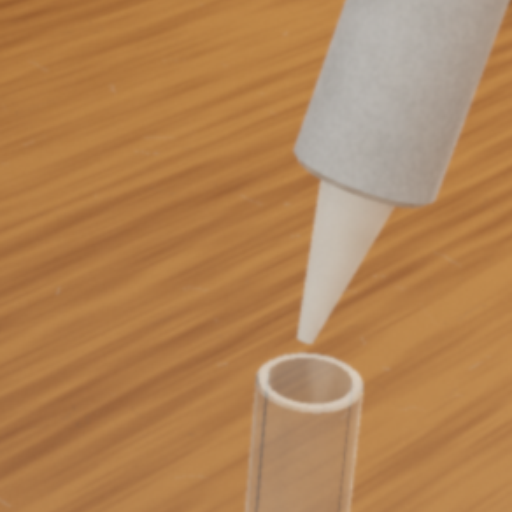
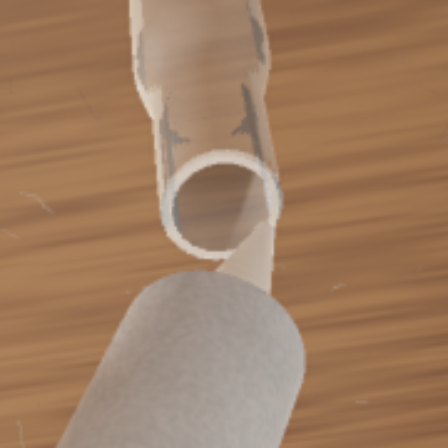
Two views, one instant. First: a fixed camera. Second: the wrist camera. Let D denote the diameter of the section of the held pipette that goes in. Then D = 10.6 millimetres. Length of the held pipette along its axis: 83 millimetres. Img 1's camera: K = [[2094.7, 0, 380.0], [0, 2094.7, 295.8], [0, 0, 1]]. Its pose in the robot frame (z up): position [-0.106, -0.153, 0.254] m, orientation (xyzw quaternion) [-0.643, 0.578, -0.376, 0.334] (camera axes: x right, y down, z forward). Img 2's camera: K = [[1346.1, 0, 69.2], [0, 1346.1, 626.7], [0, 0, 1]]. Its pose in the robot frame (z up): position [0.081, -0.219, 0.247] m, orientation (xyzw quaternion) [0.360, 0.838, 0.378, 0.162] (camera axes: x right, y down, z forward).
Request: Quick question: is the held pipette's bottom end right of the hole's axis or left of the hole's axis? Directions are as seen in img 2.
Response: right
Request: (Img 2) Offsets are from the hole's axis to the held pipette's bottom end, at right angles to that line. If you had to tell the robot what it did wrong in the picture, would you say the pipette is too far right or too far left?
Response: I'd say it's too far right.
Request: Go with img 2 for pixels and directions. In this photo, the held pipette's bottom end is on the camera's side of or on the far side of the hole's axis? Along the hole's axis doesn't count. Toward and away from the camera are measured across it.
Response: camera's side
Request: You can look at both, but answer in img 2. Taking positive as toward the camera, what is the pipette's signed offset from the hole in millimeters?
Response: +1.8 mm
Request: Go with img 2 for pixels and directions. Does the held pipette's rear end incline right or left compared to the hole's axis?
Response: left
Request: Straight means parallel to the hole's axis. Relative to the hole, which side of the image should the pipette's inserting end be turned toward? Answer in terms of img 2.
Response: Left
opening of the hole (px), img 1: [309, 380]
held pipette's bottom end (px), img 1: [305, 340]
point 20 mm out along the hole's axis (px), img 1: [322, 249]
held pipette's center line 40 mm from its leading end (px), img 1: [409, 51]
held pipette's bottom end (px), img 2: [265, 230]
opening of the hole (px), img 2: [221, 208]
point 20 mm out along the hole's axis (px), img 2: [235, 309]
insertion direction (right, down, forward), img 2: [0.00, -0.75, 0.66]
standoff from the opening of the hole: 9.1 mm
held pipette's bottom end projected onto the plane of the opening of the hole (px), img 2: [257, 187]
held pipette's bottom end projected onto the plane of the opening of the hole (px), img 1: [299, 398]
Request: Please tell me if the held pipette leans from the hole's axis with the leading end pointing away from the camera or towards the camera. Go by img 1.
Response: towards
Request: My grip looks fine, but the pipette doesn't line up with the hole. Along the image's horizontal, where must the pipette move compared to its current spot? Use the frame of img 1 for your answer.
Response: To the right of it.
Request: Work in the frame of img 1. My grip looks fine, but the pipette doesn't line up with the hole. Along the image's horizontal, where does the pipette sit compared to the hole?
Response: To the left of it.
